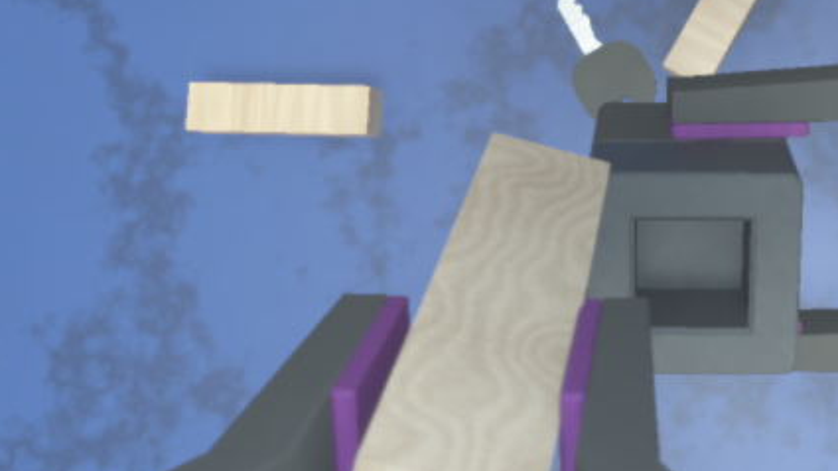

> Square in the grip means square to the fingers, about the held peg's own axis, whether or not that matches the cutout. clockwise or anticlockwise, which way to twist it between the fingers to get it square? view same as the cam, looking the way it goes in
anticlockwise
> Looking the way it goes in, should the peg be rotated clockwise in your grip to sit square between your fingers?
No
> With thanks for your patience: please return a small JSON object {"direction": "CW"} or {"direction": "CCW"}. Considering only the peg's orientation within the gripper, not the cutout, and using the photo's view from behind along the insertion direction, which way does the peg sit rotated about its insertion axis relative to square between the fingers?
{"direction": "CW"}
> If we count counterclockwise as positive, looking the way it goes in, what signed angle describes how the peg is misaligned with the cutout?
-15°
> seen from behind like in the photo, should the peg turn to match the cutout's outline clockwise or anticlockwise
anticlockwise
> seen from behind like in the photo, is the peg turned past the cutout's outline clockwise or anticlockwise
clockwise
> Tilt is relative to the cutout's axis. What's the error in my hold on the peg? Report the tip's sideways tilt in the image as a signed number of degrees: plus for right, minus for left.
2°
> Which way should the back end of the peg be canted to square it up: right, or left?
It should be canted right.
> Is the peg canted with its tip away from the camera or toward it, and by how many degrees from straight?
Tip toward the camera, 10°
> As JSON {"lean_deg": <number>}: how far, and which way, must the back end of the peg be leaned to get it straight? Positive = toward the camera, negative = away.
{"lean_deg": 10}
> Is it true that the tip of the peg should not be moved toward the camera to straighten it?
Yes
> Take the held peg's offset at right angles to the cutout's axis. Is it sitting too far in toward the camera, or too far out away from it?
Too far in toward the camera
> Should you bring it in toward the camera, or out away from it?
Out away from it
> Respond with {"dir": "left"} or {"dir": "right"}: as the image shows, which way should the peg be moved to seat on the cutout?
{"dir": "right"}
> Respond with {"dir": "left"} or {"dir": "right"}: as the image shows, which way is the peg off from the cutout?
{"dir": "left"}
